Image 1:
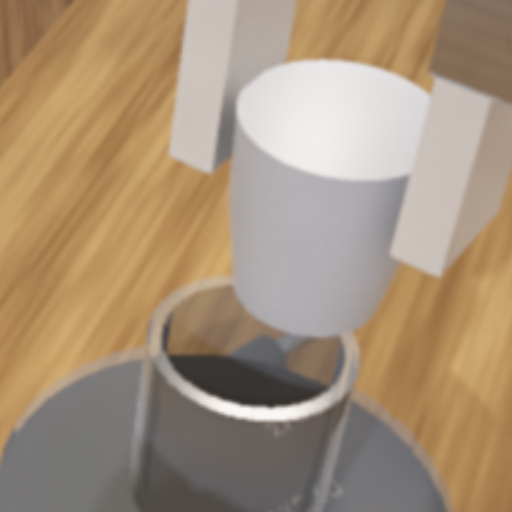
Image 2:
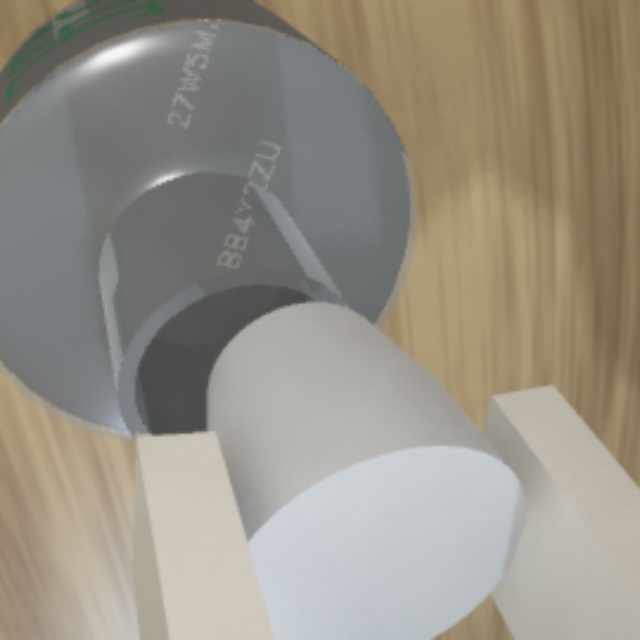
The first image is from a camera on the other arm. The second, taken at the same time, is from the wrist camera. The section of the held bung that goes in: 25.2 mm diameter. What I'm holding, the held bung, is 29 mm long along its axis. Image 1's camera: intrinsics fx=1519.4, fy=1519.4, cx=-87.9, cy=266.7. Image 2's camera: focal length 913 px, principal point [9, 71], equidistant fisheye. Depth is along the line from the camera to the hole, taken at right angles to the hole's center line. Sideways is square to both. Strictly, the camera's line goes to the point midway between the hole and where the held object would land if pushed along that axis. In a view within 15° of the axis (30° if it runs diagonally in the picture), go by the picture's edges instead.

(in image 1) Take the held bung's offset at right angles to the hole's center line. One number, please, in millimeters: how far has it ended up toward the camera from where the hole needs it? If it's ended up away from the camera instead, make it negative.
-3.5 mm
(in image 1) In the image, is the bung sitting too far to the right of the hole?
Yes
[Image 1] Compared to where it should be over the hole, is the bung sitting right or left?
right
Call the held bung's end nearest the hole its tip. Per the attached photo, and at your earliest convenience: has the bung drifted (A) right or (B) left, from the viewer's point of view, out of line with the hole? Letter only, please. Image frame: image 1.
A
